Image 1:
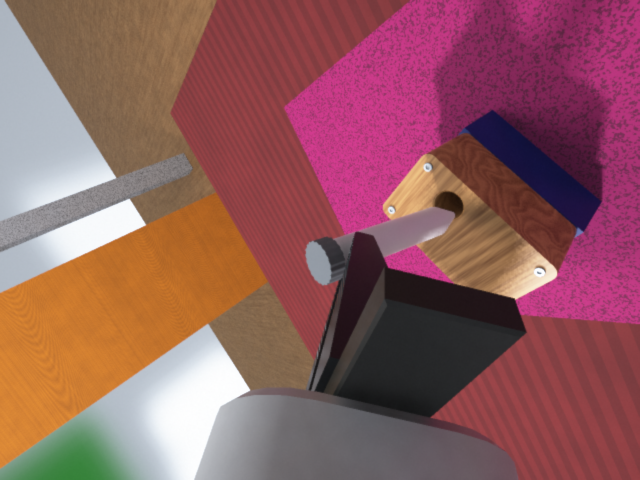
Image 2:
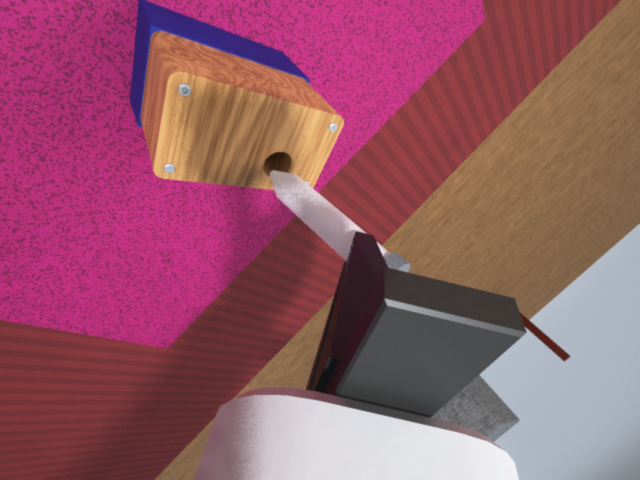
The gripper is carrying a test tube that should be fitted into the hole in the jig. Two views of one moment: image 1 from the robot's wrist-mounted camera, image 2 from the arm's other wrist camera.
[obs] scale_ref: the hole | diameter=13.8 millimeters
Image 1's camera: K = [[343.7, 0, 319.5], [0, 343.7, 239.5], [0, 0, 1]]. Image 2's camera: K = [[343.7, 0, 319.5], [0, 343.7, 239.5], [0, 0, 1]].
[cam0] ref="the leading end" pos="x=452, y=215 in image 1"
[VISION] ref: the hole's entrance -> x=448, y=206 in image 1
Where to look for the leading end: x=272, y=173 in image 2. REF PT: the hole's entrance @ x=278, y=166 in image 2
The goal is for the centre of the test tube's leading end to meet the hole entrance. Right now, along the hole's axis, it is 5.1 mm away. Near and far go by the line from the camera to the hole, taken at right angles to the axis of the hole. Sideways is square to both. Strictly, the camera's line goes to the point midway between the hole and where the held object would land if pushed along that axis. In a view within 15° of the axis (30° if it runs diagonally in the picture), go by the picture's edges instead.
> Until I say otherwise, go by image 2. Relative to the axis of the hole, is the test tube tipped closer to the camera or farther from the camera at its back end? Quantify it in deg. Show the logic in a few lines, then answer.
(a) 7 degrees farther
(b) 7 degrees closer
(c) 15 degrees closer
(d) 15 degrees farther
Leading end at x=272, y=173
30 mm back along its center line: x=315, y=211
If it were straight, that would be at x=298, y=216
The difference has a component of 6.5 px farther from the camera
At about 1.66 px/mm, that's 6.5 / 1.66 = 3.9 mm
Its back end leans asin(3.9 / 30) = 7° that way, so its leading end points closer to the camera
Answer: a
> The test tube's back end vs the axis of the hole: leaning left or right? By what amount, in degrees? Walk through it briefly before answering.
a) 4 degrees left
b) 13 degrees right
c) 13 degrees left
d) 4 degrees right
Leading end at x=272, y=173
30 mm back along its center line: x=315, y=211
If it were straight, that would be at x=298, y=216
The difference has a component of 17.1 px right
At about 2.51 px/mm, that's 17.1 / 2.51 = 6.8 mm
Its back end leans asin(6.8 / 30) = 13° that way, so its leading end points left
Answer: b
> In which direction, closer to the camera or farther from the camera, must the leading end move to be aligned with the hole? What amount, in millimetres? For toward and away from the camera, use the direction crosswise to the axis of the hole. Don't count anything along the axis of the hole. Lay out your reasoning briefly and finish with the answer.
Image 2: leading end at x=272, y=173, hole at x=278, y=166
Image 1: leading end at x=452, y=215, hole at x=448, y=206
Let g be the gap along the axis, d the offset away from image 2's camera, and s the offset to the right in image 2
s ≈ -3.9 mm
In image 2 it looks 1.5 mm out along the axis: 0.64 g + 0.77 d + 0.01 s = 1.5
In image 1 it looks 1.4 mm out along the axis: 0.52 g - 0.54 d + 0.66 s = 1.4
Solving: g = 5.2 mm, d = -2.3 mm
Answer: 2.3 mm farther
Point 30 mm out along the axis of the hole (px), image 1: x=416, y=232
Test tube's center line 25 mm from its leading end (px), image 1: x=413, y=229
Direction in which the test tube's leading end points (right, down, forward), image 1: [0.83, -0.26, 0.50]
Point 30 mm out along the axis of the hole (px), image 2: x=304, y=206
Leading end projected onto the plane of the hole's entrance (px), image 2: x=268, y=167
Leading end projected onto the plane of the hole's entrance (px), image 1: x=456, y=211
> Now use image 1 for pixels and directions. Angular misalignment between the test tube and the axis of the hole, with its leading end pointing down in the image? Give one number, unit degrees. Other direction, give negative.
+14
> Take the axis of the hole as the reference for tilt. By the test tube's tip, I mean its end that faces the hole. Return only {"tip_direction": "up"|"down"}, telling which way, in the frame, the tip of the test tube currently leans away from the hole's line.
{"tip_direction": "down"}
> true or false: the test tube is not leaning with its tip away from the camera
true
